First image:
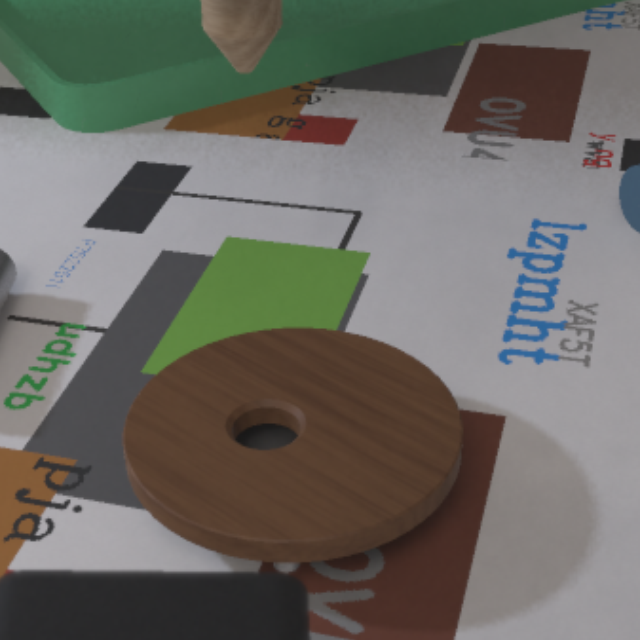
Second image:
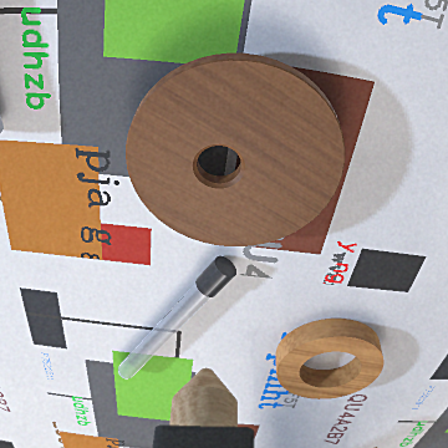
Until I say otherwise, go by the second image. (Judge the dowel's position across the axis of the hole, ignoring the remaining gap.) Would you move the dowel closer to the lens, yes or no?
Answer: Yes
